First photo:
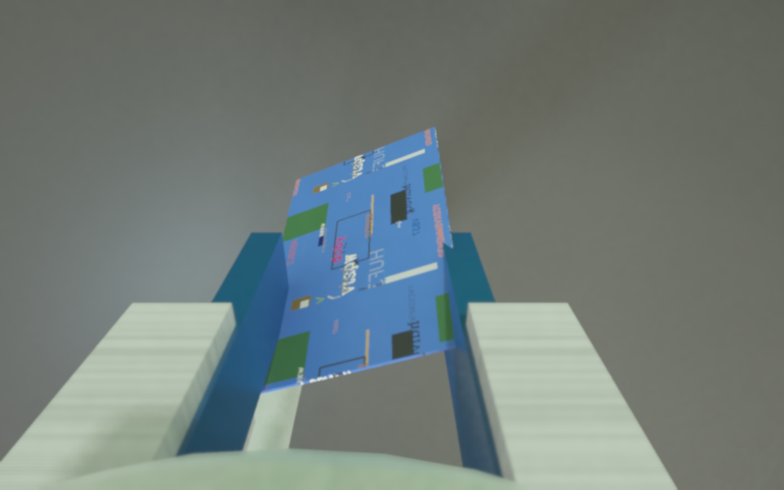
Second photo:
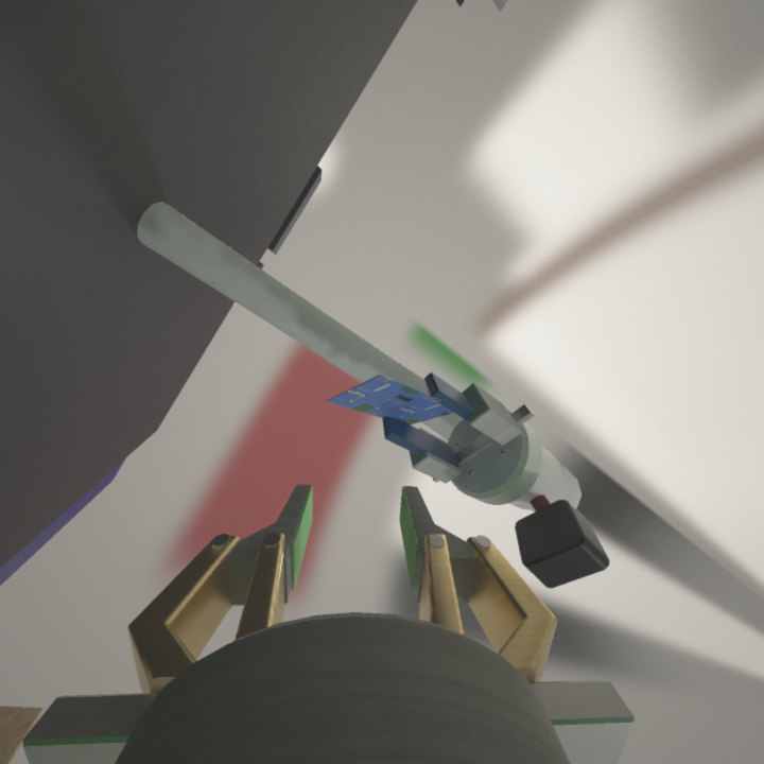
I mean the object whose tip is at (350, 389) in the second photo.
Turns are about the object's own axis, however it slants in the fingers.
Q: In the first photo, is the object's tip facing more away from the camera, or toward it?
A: Away
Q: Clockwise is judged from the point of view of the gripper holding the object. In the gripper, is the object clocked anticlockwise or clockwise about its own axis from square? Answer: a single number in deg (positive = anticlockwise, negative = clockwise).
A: 23.8
